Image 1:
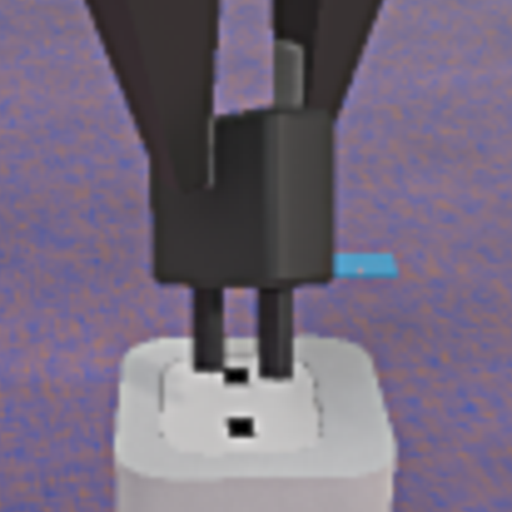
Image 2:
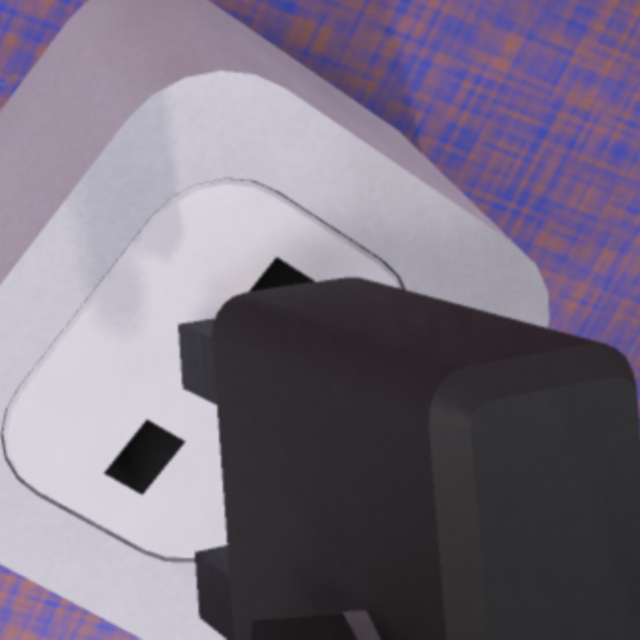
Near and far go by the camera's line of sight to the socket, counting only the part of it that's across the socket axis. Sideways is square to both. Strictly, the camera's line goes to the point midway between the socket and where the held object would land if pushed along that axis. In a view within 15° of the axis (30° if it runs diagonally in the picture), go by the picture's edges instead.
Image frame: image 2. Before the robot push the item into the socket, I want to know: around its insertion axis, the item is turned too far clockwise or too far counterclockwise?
Too far counterclockwise
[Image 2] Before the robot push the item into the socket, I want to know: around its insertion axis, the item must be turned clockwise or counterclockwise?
Clockwise
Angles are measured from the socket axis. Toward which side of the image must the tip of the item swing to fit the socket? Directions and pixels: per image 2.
Right
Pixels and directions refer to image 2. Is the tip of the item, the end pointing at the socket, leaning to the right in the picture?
No
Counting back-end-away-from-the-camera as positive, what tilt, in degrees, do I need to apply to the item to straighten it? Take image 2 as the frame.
12 degrees
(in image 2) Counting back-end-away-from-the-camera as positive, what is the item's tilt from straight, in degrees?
-12 degrees
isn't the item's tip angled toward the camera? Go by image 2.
no
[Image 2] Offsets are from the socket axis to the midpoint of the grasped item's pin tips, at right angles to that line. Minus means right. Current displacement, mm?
4.2 mm
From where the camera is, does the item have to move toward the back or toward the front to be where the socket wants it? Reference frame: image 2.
front
